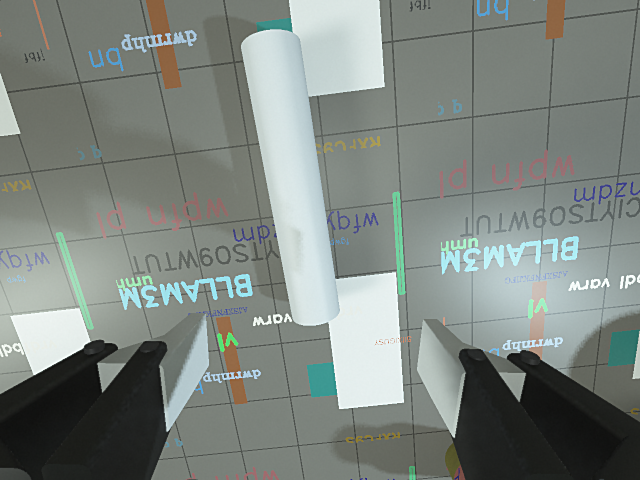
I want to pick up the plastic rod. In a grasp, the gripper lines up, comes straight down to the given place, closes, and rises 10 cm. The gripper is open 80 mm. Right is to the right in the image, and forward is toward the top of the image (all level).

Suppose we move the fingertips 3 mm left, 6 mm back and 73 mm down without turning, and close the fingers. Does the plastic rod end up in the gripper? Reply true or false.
true

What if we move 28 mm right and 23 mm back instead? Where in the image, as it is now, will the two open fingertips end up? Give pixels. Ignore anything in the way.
(284, 391) and (486, 396)

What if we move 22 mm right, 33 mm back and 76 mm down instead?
(288, 319) and (408, 322)
